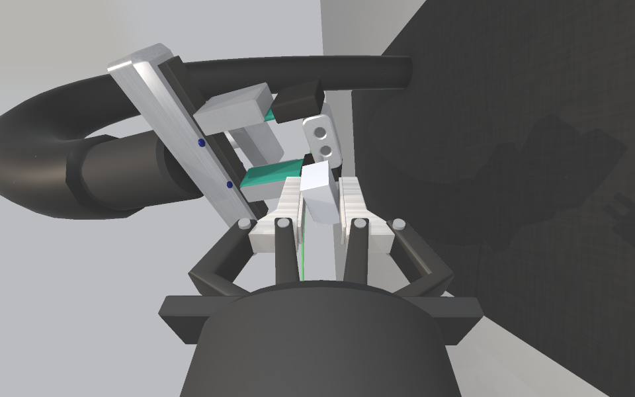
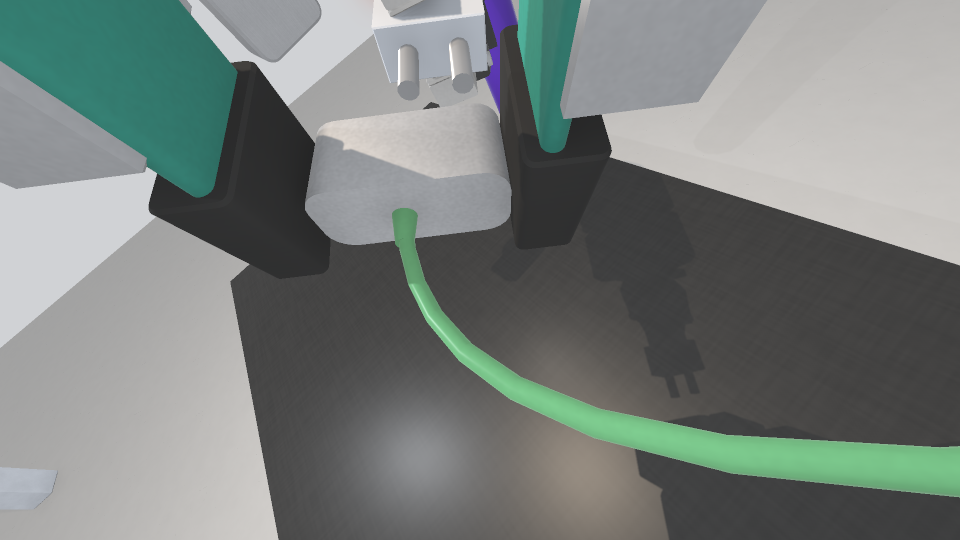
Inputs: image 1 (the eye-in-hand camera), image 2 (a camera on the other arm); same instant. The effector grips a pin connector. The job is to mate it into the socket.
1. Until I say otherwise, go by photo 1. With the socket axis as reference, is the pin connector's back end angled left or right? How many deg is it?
0°

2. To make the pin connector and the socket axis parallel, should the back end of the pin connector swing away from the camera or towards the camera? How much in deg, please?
0°

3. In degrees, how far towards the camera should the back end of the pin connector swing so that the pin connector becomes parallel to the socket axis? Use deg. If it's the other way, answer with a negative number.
0

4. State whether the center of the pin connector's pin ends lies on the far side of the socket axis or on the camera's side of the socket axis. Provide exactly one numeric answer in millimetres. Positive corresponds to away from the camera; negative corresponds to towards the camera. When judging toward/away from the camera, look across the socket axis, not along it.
7.8

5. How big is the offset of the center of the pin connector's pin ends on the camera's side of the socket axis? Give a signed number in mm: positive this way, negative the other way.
-7.8

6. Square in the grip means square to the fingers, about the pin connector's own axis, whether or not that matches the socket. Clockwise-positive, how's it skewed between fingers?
-16°

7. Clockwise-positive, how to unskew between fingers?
+16°

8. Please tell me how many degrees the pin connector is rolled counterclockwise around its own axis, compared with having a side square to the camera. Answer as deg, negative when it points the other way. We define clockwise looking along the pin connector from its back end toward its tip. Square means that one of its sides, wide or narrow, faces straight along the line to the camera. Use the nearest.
16
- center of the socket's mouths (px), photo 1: (323, 142)
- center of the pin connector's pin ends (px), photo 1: (322, 167)
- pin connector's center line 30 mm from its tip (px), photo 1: (322, 205)
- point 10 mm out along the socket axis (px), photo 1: (323, 151)
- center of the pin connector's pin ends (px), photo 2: (435, 87)
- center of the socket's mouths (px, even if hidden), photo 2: (405, 146)
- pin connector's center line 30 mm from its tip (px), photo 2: (431, 12)
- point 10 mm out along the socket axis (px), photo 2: (405, 113)
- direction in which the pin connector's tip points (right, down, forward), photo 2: [0.10, 0.89, -0.45]
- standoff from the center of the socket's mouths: 13.8 mm
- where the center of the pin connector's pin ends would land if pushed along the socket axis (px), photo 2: (438, 131)
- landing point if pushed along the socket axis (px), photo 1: (322, 154)

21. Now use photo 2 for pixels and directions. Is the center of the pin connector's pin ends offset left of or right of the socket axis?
right
